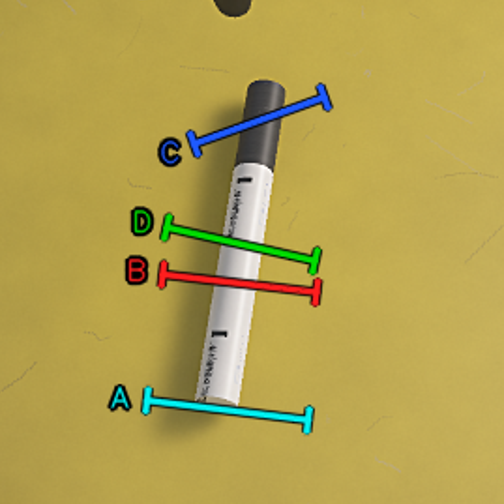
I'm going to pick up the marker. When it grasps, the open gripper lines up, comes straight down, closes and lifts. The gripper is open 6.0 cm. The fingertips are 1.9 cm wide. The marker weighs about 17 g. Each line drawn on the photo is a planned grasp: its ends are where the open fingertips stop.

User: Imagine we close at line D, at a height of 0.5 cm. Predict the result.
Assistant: It slips out as the fingers close.
